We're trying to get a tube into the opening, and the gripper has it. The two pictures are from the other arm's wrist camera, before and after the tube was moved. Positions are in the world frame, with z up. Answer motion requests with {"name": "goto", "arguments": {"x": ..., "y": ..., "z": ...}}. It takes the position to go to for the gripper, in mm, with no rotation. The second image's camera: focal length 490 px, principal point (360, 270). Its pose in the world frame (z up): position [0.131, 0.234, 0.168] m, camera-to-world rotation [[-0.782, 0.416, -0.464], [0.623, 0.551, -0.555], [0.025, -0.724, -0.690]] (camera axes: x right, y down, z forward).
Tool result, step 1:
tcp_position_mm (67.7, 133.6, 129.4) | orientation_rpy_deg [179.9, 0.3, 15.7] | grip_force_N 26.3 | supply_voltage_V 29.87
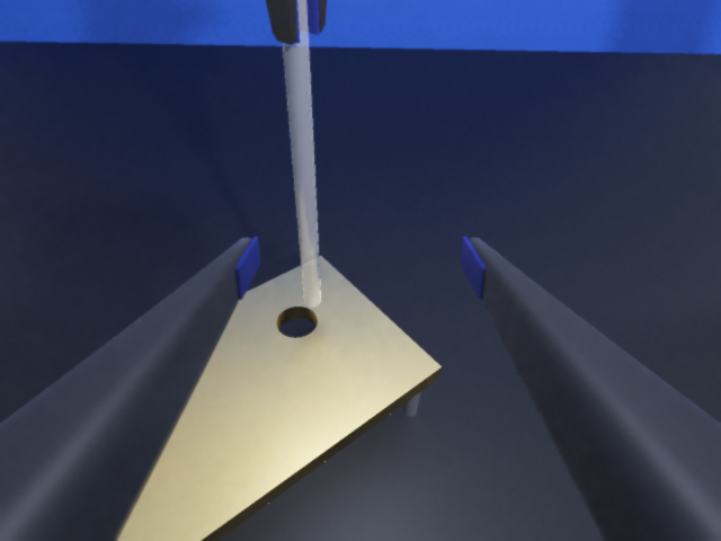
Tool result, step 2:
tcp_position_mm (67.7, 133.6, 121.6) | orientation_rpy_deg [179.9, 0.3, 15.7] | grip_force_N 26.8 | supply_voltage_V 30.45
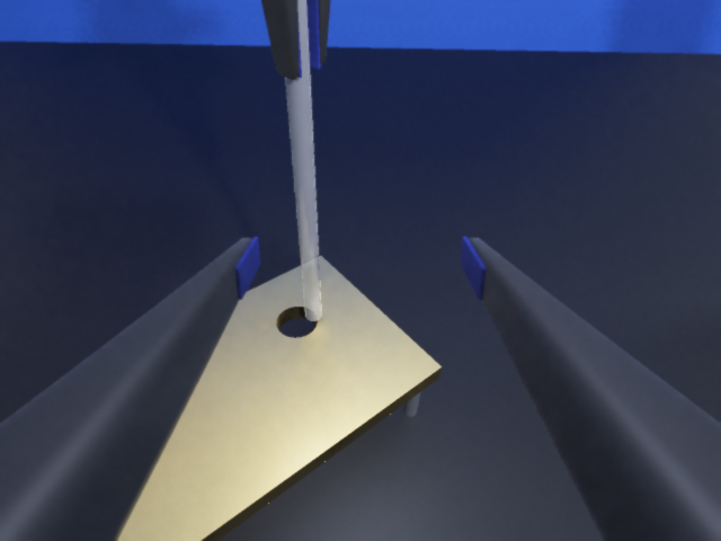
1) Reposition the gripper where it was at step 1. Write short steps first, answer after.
Now at (67.7, 133.6, 121.6)
Move by (0.0, 0.0, 7.8)
x: 67.7 + 0.0 = 67.7
y: 133.6 + 0.0 = 133.6
z: 121.6 + 7.8 = 129.4
=> {"name": "goto", "arguments": {"x": 67.7, "y": 133.6, "z": 129.4}}

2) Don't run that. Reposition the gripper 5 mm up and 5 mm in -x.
{"name": "goto", "arguments": {"x": 62.7, "y": 133.6, "z": 126.6}}
